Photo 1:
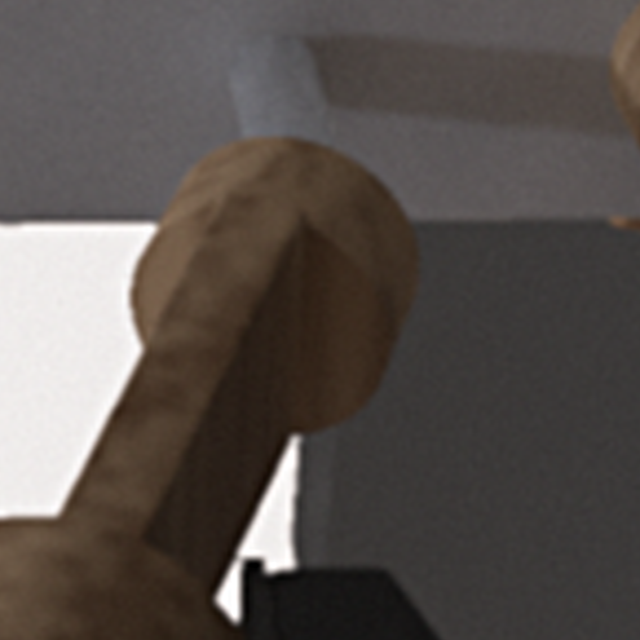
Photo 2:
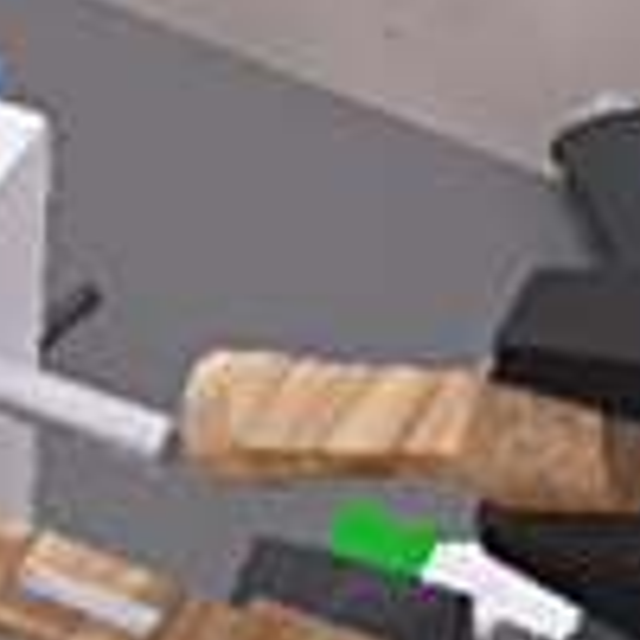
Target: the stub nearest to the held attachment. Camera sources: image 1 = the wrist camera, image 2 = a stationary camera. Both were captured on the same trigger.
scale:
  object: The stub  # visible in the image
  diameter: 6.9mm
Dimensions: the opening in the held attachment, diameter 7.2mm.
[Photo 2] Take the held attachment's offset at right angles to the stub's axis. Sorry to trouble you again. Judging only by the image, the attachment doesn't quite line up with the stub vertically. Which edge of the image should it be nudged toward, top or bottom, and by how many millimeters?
Bottom, 5.6 mm
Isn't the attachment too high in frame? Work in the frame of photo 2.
Yes
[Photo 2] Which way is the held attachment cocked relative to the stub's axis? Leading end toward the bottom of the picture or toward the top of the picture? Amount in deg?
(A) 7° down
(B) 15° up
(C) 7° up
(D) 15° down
D
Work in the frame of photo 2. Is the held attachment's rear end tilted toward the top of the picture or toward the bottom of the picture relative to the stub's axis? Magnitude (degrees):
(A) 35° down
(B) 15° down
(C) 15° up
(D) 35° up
C
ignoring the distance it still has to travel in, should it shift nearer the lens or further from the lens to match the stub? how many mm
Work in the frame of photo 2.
nearer the lens, 1.1 mm
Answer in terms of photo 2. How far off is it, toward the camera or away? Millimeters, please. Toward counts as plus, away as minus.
-1.1 mm
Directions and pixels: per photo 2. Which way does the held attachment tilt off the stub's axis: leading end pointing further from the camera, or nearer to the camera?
Further
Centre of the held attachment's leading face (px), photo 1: (294, 246)
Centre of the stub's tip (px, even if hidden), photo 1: (329, 280)
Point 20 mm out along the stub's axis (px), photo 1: (379, 466)
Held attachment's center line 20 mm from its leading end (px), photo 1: (206, 424)
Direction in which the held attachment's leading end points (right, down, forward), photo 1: [0.36, -0.40, 0.85]
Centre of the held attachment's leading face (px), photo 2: (215, 417)
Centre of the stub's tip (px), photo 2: (175, 449)
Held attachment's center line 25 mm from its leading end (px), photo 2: (386, 423)
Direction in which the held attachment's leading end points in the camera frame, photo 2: [-0.79, 0.00, 0.61]
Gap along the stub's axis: 3.3 mm
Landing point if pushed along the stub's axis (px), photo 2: (192, 409)
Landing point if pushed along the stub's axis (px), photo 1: (287, 219)
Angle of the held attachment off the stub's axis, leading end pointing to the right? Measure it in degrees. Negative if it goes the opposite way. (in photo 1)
22
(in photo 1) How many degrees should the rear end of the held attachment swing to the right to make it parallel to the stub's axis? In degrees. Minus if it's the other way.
22
